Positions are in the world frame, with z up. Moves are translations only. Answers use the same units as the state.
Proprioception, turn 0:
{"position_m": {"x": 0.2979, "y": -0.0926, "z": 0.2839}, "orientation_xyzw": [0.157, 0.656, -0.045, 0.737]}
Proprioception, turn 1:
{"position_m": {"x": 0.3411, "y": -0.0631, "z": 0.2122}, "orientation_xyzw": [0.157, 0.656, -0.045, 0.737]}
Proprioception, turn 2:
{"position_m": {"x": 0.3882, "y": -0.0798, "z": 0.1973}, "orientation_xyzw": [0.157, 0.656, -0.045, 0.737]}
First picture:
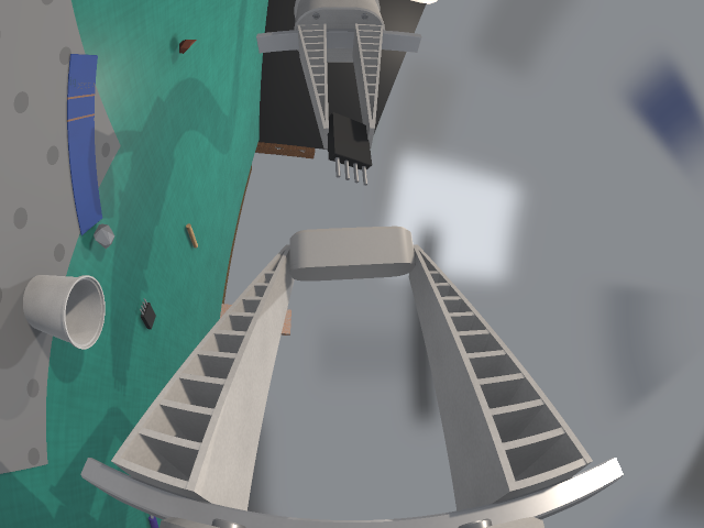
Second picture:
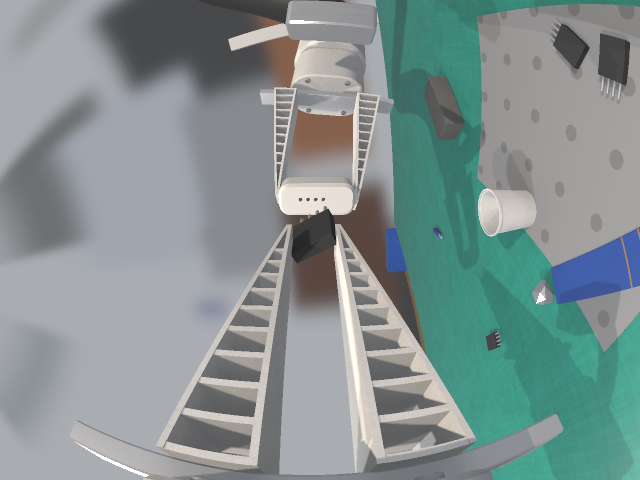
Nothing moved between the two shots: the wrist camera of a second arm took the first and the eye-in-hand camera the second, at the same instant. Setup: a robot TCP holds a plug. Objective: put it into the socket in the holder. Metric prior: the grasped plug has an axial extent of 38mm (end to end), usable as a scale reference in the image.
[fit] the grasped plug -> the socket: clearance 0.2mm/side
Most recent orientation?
[0.157, 0.656, -0.045, 0.737]
